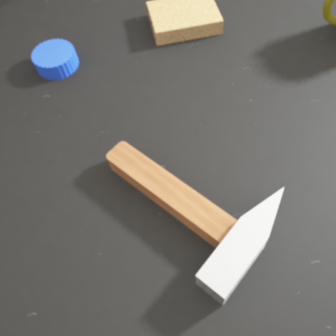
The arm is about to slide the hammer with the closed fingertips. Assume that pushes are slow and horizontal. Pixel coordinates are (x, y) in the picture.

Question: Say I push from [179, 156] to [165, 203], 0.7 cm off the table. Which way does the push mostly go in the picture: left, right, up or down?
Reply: down

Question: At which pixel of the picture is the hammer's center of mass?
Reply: [234, 243]

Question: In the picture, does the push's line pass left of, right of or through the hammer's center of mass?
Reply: Left of it

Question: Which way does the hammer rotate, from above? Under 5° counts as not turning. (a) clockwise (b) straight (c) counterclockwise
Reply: c
